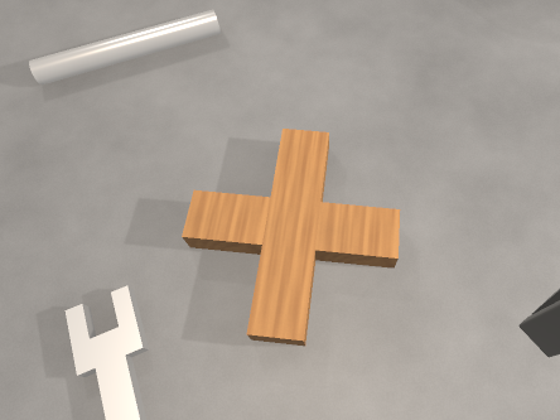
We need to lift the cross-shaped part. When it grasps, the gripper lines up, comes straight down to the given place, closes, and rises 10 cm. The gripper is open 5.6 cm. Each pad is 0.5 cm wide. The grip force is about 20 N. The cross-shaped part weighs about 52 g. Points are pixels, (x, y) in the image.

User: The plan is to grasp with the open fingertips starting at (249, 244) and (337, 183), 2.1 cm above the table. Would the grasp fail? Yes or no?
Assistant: Yes
